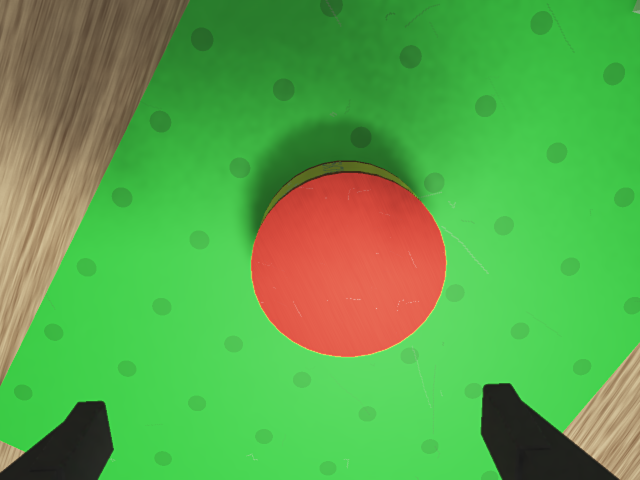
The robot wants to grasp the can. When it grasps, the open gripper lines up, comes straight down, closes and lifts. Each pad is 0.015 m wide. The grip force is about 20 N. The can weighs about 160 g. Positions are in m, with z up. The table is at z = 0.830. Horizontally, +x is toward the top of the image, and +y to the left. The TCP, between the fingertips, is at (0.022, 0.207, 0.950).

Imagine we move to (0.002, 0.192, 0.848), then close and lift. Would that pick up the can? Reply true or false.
false
